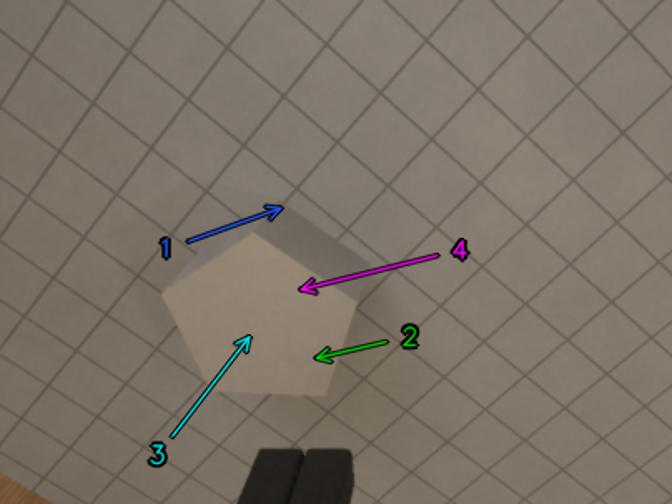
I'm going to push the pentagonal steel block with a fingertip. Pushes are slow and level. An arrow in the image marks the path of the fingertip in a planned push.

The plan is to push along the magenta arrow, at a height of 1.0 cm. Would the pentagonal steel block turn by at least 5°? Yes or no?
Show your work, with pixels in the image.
The push goes from (437, 255) to (301, 289).
In the image, it goes mostly left.
The center of mass is at (273, 304). Projected to the push's height, it's at (278, 294).
The push's line passes through the center of mass.
Pushing left, through the center of mass, slides it with almost no turn.
Answer: No
